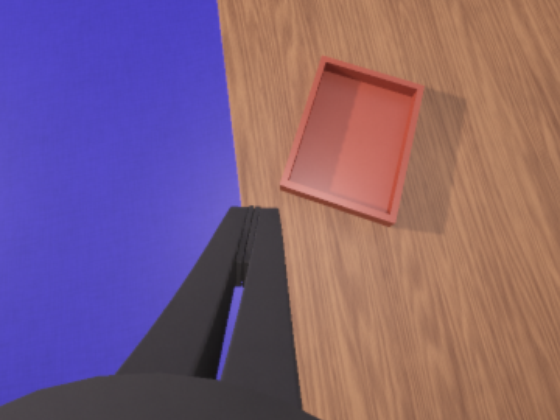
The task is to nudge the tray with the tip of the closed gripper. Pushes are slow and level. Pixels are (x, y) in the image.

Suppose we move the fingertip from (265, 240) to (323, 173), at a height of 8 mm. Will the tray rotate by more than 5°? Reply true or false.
false
